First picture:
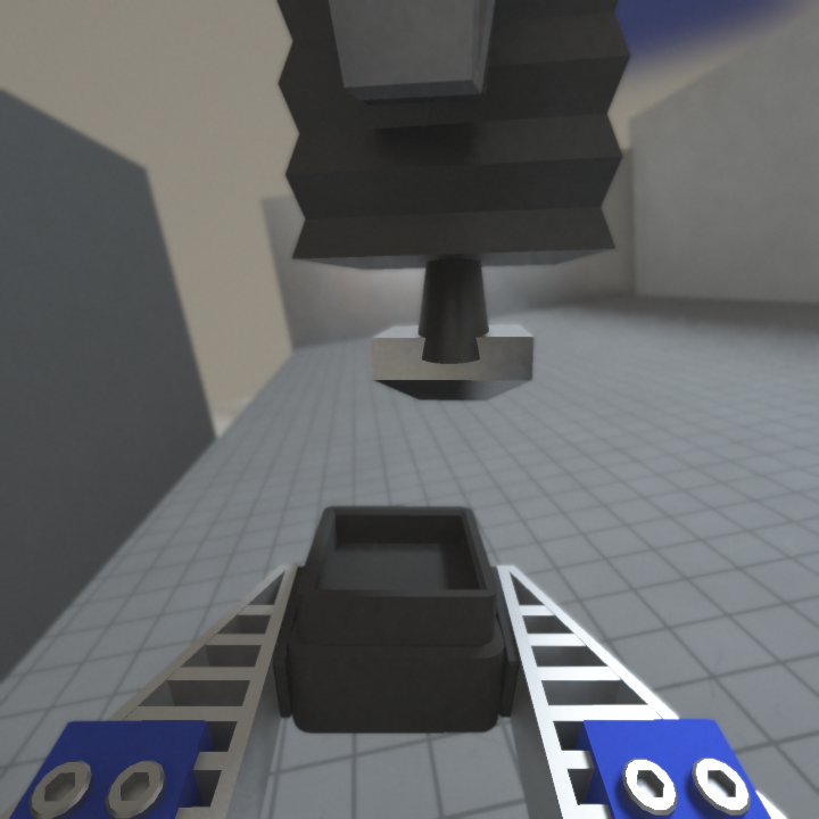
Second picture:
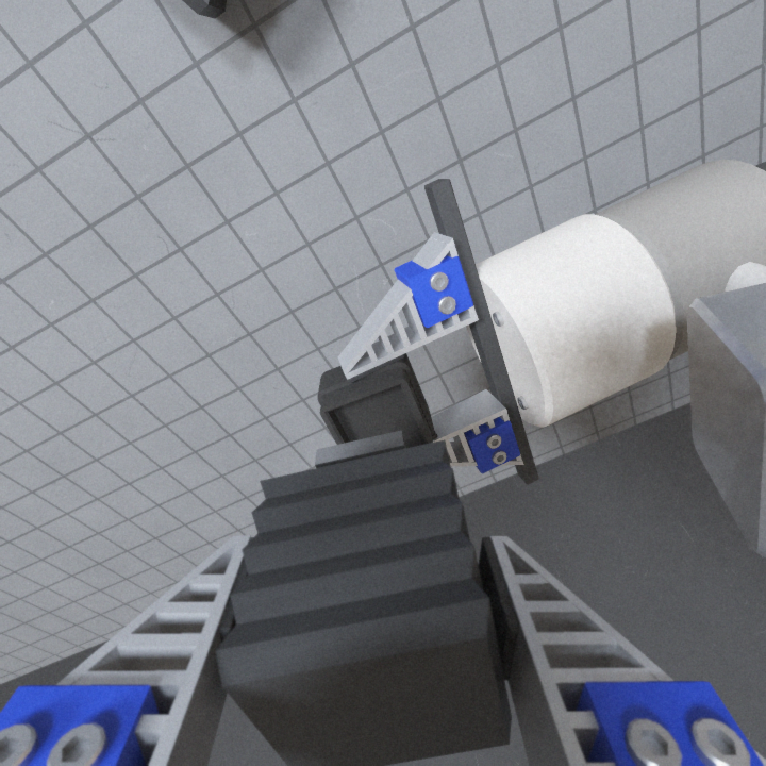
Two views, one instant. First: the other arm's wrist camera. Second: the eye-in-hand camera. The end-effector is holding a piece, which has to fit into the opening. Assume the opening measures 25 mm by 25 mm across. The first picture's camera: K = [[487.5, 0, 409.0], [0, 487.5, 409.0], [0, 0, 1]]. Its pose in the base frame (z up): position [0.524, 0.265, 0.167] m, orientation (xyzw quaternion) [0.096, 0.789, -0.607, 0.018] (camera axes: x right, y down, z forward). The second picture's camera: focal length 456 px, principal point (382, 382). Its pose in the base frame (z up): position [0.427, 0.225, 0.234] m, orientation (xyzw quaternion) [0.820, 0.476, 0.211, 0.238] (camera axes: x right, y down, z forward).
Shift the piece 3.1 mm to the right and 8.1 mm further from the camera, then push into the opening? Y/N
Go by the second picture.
No. Swing the piece's back end 2 degrees nearer to the camera, pivoting on its tip. Roll it 8 degrees anticlockwise, as seen from its back end. Then make that move, and push it straight in.

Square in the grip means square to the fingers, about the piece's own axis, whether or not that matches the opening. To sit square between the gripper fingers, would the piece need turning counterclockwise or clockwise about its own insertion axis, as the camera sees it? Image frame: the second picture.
Clockwise

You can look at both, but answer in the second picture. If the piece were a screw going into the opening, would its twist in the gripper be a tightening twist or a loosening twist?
It would be a loosening twist of 14 degrees.

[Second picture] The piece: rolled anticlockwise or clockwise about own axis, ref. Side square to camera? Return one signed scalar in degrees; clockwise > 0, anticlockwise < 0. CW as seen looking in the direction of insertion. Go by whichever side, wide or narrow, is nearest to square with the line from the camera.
-12

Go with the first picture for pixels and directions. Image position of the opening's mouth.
(398, 543)

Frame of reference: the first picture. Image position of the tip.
(453, 393)

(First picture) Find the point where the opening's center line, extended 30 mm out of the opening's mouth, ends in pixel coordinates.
(399, 373)

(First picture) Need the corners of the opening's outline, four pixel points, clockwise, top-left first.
(335, 510), (461, 511), (481, 586), (313, 586)

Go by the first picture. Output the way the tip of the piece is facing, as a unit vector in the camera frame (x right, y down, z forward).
[0.02, 0.97, 0.24]

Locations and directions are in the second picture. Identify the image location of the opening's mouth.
(378, 429)

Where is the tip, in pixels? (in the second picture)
(369, 461)

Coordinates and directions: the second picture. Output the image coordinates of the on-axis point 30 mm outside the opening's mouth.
(382, 492)

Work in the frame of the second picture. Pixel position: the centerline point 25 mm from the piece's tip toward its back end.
(372, 535)

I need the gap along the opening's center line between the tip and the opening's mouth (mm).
26.7

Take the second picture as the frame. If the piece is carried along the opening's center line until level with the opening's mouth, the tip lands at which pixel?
(367, 409)

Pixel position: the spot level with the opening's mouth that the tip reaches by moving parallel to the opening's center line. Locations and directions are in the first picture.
(447, 543)

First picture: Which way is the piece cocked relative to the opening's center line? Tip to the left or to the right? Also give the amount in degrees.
2 degrees right

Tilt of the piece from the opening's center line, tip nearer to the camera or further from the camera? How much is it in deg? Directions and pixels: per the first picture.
0 degrees
